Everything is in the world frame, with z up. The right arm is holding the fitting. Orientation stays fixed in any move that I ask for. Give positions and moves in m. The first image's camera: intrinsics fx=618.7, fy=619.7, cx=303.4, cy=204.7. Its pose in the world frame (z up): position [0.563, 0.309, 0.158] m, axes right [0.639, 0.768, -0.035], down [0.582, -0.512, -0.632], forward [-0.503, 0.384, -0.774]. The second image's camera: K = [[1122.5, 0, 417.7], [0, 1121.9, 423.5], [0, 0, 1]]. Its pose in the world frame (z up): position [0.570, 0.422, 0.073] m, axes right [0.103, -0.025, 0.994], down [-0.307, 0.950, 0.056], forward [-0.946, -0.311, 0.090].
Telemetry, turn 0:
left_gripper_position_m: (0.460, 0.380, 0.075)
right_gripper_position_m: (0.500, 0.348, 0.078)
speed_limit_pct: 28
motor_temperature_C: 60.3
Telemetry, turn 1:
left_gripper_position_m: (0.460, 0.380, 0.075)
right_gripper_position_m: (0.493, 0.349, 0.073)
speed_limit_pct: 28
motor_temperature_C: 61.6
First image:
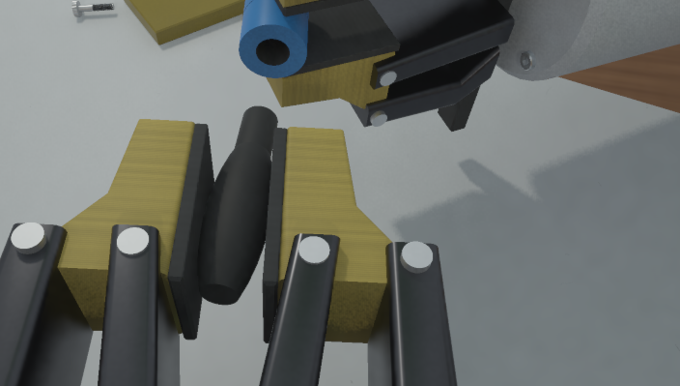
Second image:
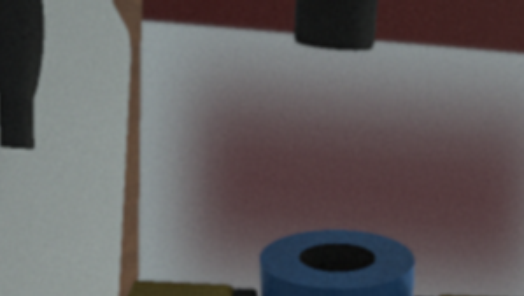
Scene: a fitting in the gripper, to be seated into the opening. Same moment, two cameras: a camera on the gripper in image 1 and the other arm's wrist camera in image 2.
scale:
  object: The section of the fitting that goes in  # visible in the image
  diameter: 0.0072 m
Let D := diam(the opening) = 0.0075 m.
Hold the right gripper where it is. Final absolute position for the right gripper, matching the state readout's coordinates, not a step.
(0.493, 0.349, 0.073)

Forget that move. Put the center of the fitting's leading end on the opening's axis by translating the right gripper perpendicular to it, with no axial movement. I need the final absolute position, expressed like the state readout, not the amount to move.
(0.494, 0.350, 0.073)
